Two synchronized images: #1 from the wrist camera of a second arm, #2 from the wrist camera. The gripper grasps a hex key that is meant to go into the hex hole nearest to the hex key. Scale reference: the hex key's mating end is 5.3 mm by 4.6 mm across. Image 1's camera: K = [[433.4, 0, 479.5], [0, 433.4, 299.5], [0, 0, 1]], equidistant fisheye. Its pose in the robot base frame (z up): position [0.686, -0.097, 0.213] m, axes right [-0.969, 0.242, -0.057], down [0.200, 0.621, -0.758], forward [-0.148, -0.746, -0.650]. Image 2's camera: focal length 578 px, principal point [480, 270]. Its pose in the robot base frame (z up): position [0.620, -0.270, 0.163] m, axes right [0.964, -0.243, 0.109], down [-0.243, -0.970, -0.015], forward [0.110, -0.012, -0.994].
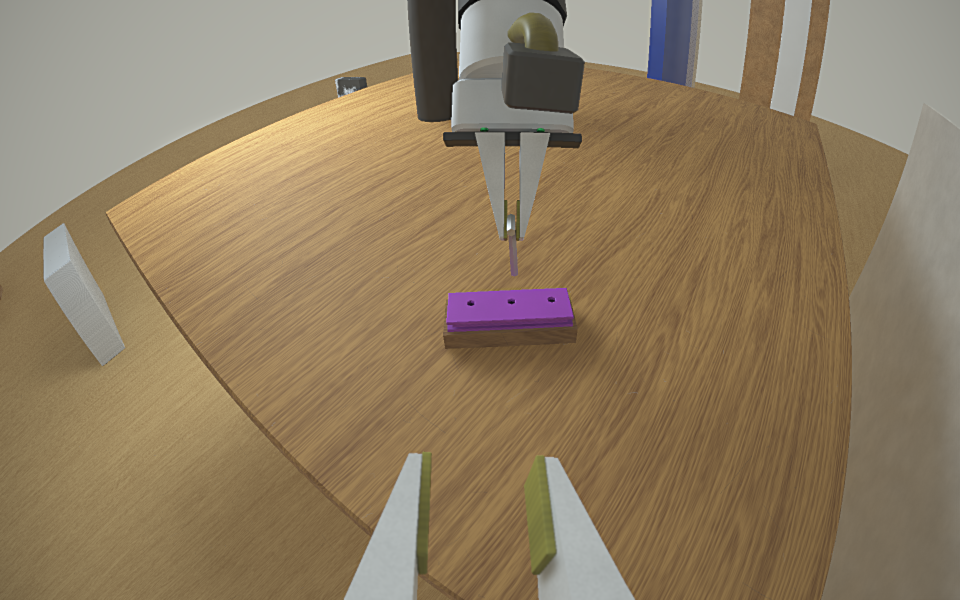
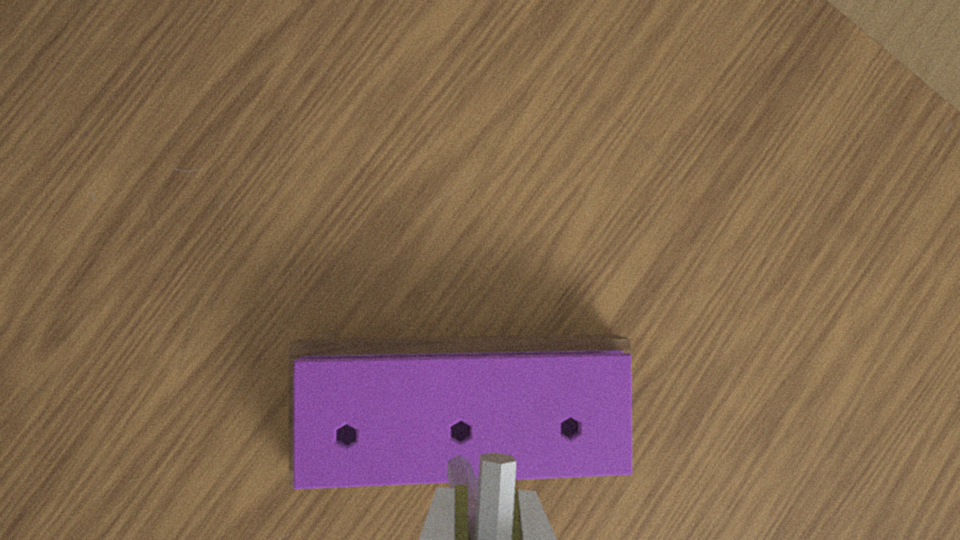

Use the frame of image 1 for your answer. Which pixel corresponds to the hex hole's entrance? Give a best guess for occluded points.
[511, 301]

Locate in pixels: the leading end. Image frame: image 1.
[514, 274]

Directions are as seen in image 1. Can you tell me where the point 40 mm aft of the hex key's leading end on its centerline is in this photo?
[511, 220]

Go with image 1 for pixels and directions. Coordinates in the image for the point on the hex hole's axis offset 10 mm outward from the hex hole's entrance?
[511, 289]

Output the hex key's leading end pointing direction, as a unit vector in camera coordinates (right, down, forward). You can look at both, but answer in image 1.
[0.10, 0.76, 0.65]

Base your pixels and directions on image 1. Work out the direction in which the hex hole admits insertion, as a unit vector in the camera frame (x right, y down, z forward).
[0.06, 0.76, 0.65]

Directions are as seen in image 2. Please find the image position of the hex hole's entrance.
[460, 432]

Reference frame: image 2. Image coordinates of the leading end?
[458, 466]

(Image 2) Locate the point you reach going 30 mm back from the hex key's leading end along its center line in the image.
[479, 529]

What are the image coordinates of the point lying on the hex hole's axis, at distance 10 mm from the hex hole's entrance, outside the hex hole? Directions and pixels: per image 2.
[464, 443]

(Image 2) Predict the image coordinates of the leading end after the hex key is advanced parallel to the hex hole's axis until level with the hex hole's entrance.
[451, 438]

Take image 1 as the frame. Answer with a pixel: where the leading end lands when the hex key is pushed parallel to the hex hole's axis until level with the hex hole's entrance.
[514, 299]

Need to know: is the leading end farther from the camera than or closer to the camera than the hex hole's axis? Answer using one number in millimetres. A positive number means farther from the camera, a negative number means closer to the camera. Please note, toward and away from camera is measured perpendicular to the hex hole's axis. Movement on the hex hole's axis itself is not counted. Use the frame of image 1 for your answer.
1

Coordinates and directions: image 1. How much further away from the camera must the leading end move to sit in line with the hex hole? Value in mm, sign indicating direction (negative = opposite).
-1

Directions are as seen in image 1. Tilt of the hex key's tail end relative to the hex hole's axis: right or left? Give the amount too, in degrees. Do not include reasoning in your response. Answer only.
left, 2.2°

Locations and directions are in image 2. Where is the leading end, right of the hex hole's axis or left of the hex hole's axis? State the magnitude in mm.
left, 2 mm

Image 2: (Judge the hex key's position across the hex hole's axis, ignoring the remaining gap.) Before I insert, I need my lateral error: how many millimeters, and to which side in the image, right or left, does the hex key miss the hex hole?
2 mm, left
